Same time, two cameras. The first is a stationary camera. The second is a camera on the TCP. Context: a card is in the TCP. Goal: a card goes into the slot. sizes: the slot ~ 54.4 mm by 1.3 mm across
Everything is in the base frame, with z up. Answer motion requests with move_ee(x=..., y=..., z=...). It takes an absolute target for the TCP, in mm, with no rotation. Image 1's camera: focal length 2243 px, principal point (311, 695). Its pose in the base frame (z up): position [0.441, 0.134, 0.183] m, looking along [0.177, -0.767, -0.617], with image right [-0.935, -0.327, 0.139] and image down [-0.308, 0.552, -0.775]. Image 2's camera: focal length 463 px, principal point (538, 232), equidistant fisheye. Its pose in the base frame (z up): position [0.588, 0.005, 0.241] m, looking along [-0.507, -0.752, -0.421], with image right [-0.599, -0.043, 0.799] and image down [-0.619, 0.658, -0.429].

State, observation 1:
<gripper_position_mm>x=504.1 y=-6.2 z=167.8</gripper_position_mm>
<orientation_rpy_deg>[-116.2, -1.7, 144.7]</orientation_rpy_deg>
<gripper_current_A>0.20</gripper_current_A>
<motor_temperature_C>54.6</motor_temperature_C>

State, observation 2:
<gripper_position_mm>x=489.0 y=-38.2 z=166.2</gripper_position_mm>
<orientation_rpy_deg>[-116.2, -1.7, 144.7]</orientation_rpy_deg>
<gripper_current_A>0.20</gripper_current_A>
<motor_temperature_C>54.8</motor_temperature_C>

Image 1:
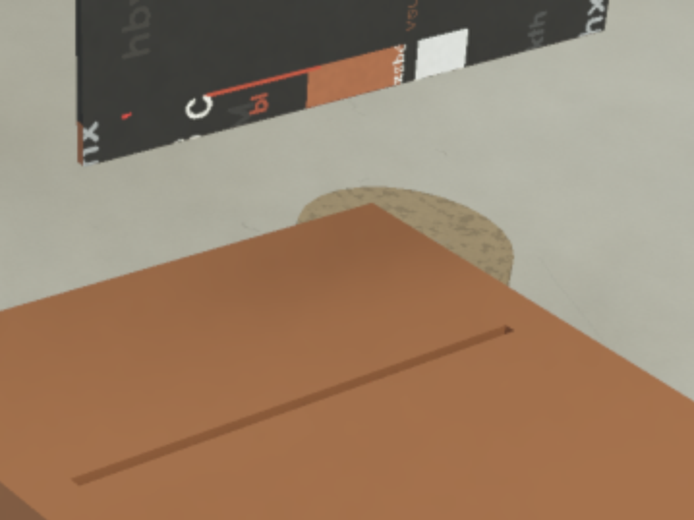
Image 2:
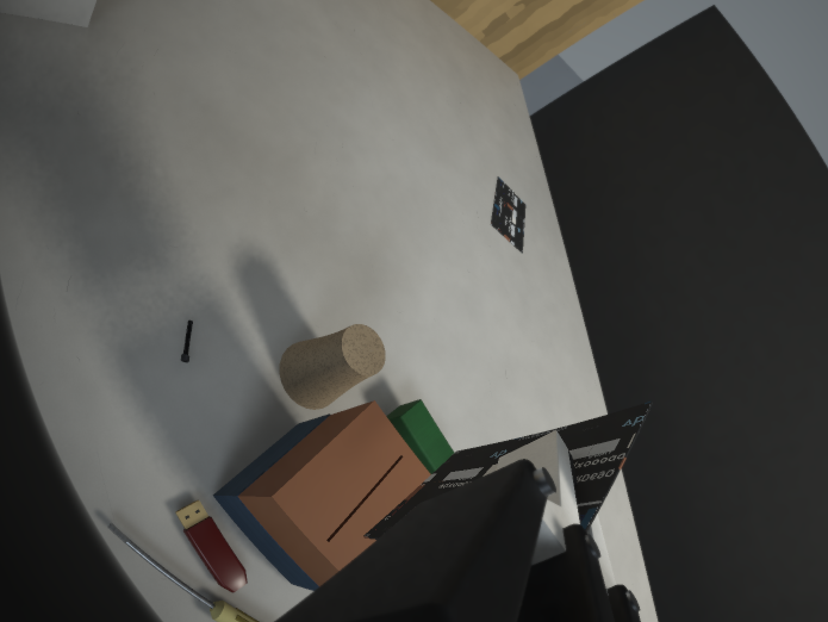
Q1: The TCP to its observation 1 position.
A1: move_ee(x=504.1, y=-6.2, z=167.8)

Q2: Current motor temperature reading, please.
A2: 54.8 C

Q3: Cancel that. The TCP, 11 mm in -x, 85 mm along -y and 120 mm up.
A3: move_ee(x=478.0, y=-123.2, z=286.2)

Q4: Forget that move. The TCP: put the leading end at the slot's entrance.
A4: move_ee(x=489.0, y=-38.2, z=136.3)
